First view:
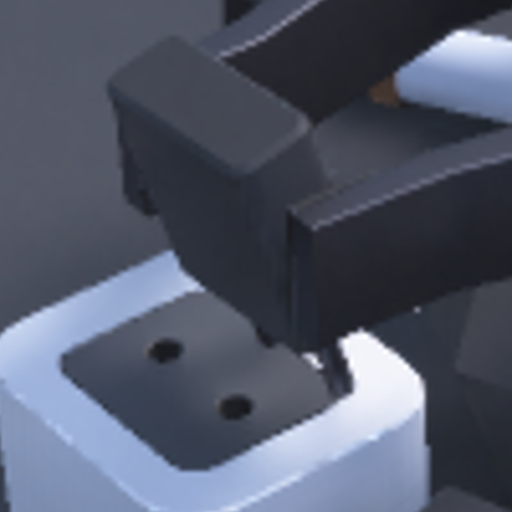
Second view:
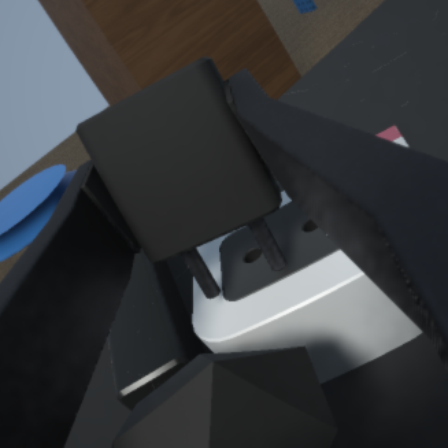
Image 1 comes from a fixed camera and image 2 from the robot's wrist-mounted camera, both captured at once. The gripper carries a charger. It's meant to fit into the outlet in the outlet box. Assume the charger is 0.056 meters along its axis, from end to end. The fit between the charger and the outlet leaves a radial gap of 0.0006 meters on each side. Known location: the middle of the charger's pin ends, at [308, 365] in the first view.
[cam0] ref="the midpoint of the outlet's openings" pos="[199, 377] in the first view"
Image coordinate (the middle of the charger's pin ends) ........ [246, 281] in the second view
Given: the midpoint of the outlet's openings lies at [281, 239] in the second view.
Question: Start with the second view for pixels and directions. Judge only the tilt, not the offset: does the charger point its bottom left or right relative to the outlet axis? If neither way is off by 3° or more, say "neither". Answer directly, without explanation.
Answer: left

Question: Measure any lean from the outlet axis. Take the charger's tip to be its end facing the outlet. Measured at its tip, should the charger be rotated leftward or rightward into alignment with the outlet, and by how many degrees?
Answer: Rightward, 6°

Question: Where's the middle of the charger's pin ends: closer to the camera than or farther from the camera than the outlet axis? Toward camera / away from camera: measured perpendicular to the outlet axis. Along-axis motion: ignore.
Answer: closer

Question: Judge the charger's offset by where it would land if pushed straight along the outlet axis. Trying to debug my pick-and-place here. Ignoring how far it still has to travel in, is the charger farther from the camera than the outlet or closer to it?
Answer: Closer

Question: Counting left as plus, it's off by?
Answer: 14.2 mm

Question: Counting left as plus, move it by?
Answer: -14.2 mm

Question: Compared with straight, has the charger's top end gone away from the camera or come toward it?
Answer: Away
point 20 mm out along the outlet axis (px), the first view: [189, 277]
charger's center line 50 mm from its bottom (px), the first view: [216, 130]
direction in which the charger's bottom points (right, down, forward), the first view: [0.19, 0.68, 0.71]
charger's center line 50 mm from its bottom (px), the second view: [153, 112]
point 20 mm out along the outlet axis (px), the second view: [247, 188]
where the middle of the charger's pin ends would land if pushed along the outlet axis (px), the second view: [251, 287]
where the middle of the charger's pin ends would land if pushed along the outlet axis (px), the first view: [309, 377]

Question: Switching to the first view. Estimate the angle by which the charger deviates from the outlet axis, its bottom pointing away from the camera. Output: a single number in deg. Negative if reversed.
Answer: 5
